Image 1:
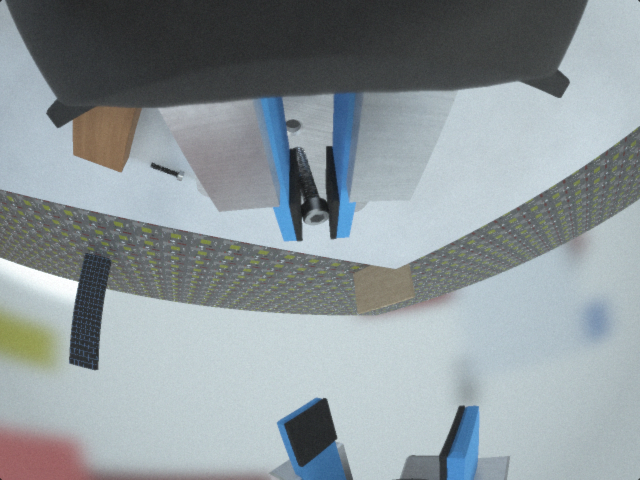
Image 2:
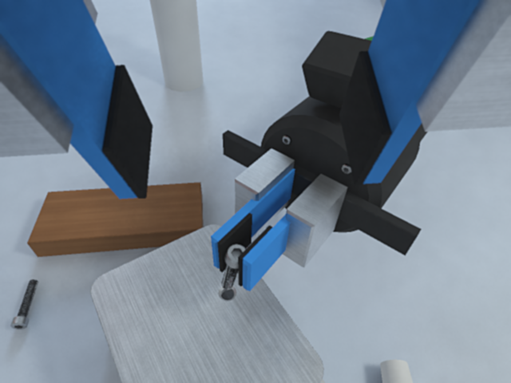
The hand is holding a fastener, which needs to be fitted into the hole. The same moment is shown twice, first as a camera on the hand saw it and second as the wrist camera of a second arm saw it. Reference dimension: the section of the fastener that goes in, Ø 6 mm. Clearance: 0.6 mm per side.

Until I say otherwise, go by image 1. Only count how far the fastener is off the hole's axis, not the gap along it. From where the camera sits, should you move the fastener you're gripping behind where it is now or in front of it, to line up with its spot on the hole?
In front
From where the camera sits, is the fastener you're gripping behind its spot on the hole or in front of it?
Behind
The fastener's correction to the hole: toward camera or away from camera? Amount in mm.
Toward camera, 2 mm.
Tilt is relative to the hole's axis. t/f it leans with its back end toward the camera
true
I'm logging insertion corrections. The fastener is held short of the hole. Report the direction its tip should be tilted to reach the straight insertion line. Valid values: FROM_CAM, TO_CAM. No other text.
TO_CAM
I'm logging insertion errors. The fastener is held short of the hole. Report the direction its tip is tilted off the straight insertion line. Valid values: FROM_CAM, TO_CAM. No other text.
FROM_CAM
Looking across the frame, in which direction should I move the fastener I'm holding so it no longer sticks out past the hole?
To the left.
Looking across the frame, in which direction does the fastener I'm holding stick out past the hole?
To the right.
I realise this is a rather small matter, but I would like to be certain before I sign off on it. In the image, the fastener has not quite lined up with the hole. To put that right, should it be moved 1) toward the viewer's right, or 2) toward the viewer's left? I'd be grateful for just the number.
2
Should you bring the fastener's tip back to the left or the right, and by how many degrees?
The right, 11°
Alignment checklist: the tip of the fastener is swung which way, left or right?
left
